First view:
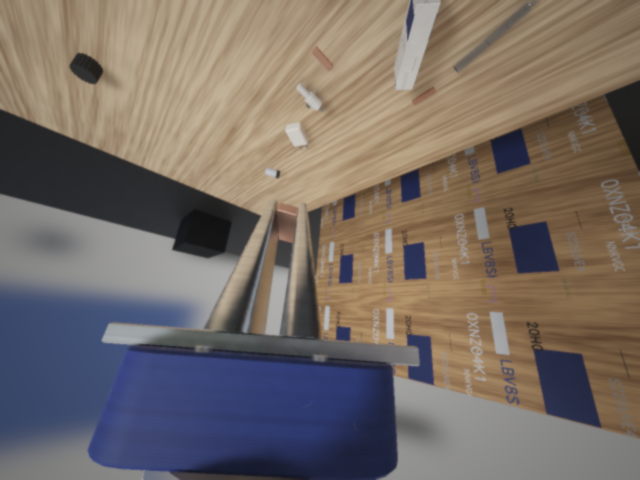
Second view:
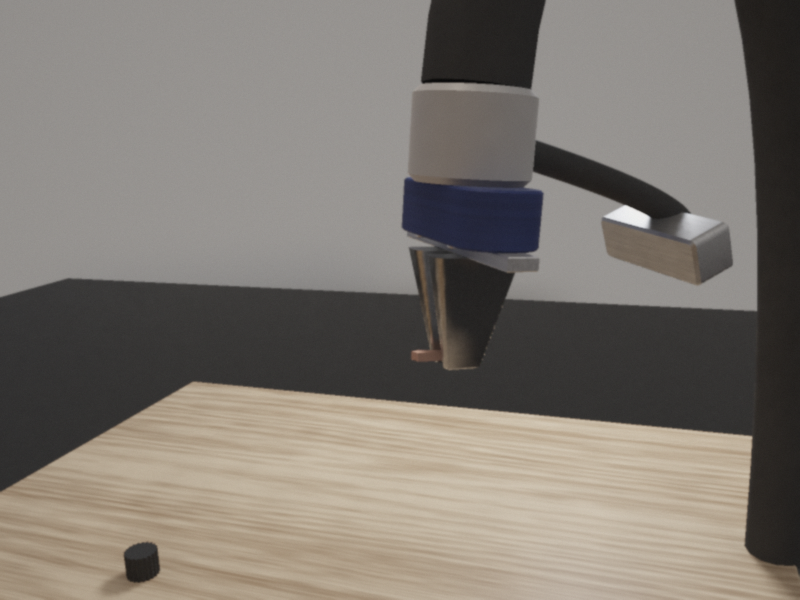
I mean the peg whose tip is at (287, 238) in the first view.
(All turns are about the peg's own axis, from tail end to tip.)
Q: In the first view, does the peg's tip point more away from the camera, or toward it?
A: Away
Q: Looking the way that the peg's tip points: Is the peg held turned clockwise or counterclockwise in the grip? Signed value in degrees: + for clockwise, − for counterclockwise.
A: 9
